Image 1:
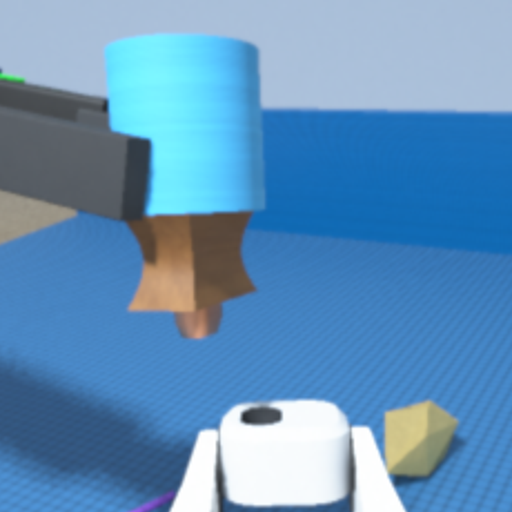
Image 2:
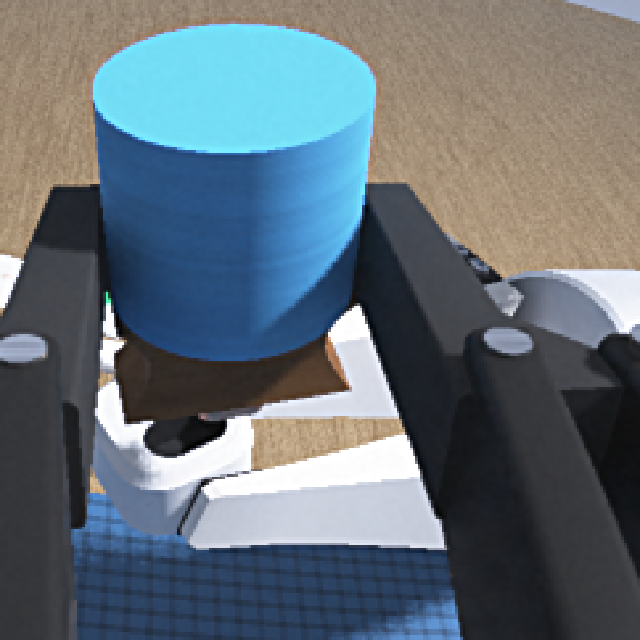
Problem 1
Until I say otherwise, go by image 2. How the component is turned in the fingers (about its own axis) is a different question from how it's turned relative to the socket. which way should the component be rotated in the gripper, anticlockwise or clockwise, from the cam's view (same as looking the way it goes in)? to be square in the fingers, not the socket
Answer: clockwise

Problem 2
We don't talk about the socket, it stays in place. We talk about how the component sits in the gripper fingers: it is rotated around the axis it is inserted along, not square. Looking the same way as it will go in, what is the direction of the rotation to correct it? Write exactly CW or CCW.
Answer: CW

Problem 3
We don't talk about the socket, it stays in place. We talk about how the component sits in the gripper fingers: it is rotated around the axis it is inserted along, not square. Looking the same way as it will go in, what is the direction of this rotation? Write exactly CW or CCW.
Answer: CCW

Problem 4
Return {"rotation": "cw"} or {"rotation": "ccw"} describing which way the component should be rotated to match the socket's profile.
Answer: {"rotation": "ccw"}

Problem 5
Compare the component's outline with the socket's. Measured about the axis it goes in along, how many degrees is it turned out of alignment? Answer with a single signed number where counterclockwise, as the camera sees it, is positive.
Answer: -19 degrees

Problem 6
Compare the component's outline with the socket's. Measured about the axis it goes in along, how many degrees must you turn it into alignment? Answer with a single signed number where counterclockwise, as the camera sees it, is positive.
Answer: +19 degrees

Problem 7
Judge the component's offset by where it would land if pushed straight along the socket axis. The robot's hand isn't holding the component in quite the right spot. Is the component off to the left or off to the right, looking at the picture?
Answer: It's off to the right.

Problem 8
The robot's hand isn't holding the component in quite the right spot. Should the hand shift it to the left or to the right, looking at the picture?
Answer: It should shift it to the left.

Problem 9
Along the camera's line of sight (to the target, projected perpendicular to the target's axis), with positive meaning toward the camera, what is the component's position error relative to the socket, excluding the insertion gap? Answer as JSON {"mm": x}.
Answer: {"mm": 10.5}

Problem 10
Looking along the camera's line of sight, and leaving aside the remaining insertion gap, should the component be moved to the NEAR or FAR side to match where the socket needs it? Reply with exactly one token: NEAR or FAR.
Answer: FAR

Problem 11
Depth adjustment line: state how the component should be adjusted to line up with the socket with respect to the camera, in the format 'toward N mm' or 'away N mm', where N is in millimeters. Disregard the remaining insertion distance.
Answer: away 10.5 mm
